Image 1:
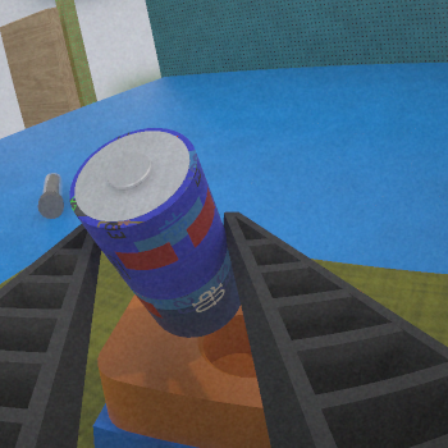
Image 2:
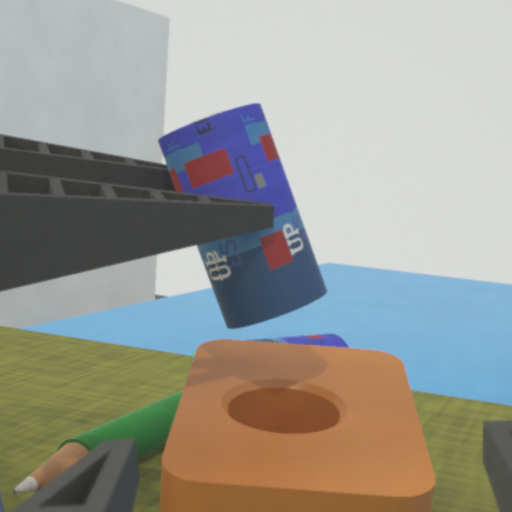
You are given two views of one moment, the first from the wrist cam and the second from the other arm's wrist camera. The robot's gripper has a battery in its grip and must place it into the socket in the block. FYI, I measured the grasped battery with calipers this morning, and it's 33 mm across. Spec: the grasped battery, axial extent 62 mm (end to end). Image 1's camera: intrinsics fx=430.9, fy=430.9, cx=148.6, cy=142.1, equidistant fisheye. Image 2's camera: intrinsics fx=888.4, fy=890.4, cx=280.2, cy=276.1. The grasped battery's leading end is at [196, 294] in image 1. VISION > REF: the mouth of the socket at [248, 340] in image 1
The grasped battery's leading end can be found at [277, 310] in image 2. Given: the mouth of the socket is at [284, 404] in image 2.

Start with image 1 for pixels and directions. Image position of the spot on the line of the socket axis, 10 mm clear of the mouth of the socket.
[250, 320]

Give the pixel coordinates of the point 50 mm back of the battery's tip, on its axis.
[145, 201]

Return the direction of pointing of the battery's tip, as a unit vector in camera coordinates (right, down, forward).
[0.34, 0.73, 0.60]

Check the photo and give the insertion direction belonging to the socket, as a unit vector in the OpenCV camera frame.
[0.06, 0.94, 0.32]

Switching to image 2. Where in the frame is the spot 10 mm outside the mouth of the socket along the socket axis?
[286, 373]

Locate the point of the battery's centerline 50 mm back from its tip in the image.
[221, 155]

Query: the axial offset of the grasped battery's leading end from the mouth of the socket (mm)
22.9 mm

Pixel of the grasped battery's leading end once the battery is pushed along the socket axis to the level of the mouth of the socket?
[272, 378]

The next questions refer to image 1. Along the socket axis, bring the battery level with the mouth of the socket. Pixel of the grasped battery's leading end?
[196, 340]

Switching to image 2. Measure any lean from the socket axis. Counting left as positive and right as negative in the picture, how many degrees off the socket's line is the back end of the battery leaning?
24°

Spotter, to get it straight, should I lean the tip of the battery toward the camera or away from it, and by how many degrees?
Away from the camera, 10°

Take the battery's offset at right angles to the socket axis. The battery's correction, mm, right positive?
4.1 mm

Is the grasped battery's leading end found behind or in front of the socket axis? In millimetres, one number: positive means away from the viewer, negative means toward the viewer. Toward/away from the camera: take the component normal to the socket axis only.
18.8

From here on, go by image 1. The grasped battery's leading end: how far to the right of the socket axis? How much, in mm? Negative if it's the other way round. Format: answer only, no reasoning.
-19.2
